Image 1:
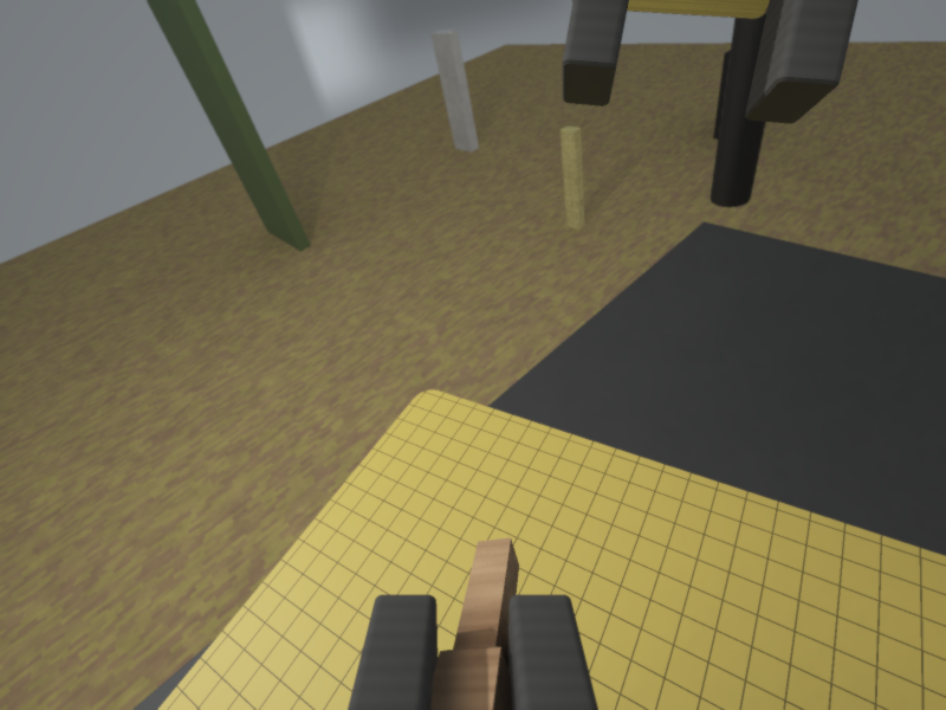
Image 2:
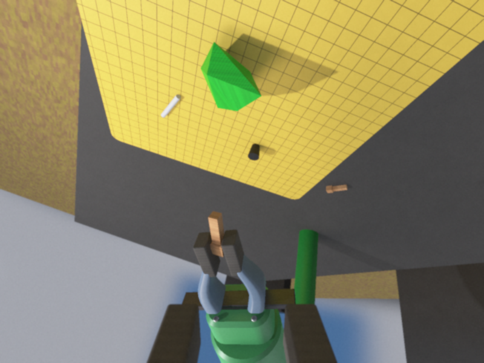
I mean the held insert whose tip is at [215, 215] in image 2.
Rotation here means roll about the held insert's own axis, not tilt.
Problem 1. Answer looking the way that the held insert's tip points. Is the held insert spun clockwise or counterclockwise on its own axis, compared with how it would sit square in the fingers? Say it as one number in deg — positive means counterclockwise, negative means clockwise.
16
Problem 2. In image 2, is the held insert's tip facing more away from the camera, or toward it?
toward
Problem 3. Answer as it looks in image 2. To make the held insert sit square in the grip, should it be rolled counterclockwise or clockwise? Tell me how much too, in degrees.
counterclockwise, 16 degrees
